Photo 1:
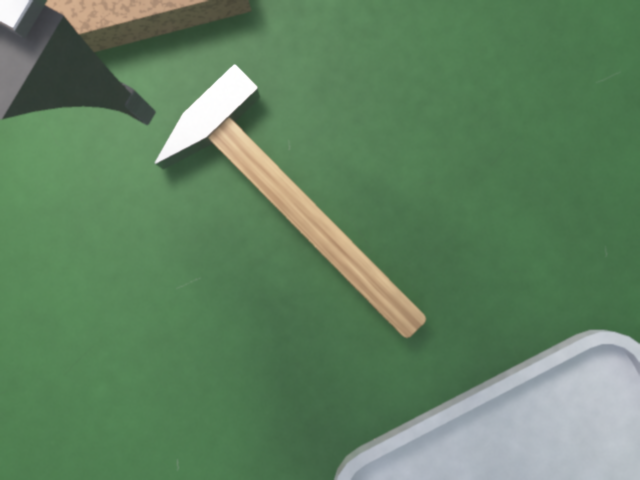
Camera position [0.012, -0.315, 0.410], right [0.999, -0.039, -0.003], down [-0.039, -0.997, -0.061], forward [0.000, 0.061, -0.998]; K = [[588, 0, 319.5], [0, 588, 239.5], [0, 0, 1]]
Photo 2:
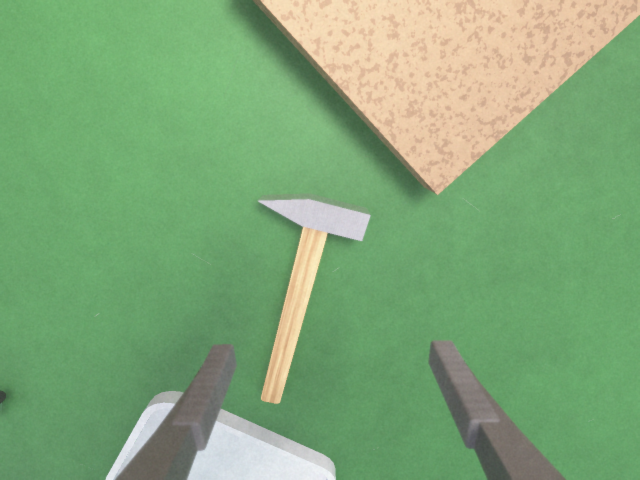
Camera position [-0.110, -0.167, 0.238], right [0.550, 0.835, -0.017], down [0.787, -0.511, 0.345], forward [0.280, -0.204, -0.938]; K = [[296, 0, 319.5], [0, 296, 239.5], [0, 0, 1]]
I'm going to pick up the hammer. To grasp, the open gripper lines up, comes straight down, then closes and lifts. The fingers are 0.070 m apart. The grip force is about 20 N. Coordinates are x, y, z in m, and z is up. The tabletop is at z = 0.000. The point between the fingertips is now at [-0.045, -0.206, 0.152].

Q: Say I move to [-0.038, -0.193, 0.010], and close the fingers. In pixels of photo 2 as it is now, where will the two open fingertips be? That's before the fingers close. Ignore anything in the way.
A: [304, 229] and [390, 227]

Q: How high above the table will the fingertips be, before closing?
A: 0.010 m

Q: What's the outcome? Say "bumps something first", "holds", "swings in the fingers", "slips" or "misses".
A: bumps something first

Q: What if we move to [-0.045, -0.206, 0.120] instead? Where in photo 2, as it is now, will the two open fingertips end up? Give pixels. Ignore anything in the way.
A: [255, 306] and [406, 303]

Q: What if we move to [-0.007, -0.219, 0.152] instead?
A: [270, 431] and [442, 429]
